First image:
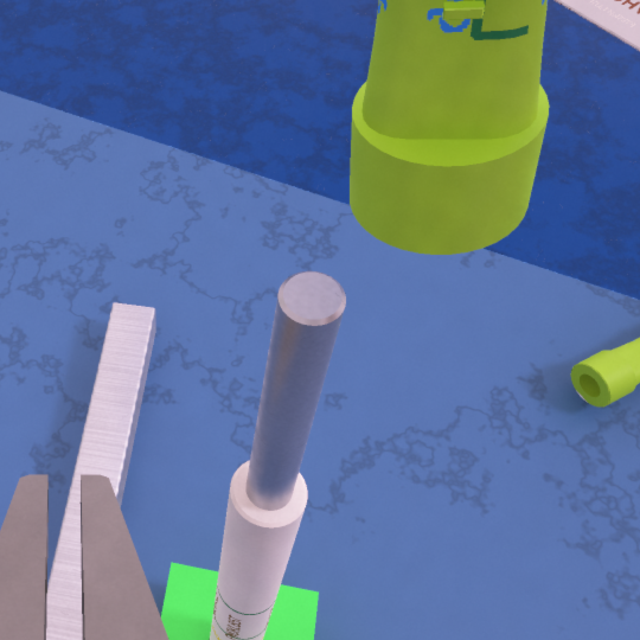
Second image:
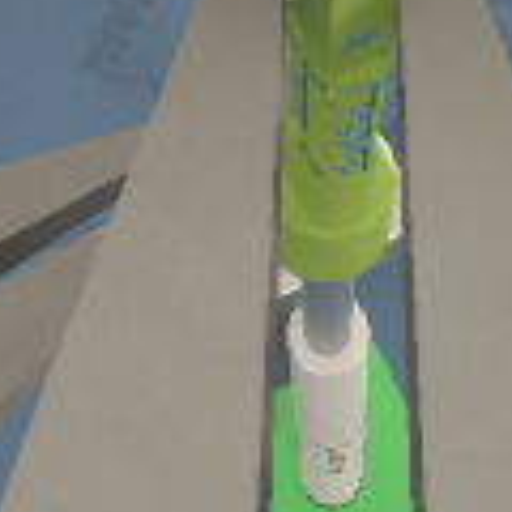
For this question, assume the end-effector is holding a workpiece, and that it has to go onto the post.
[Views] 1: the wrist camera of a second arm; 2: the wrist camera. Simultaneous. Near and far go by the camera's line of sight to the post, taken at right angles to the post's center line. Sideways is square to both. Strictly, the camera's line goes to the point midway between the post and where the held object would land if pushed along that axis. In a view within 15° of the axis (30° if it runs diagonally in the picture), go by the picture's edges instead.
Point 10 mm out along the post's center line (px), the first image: (324, 242)
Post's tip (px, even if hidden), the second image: (325, 207)
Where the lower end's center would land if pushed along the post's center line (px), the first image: (386, 335)
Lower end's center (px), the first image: (436, 197)
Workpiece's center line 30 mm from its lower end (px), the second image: (334, 71)

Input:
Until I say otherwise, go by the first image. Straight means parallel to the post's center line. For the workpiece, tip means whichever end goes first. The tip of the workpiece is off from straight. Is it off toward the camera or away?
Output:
toward

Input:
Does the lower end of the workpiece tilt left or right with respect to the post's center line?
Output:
Right
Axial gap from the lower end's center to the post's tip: 24 mm

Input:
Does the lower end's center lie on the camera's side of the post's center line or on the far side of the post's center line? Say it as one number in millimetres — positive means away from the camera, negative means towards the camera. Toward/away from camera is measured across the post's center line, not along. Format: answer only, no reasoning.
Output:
-3
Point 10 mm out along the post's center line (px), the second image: (324, 180)
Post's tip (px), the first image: (312, 295)
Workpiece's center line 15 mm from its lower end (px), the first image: (453, 56)
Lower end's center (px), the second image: (324, 219)
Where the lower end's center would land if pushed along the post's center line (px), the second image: (325, 282)
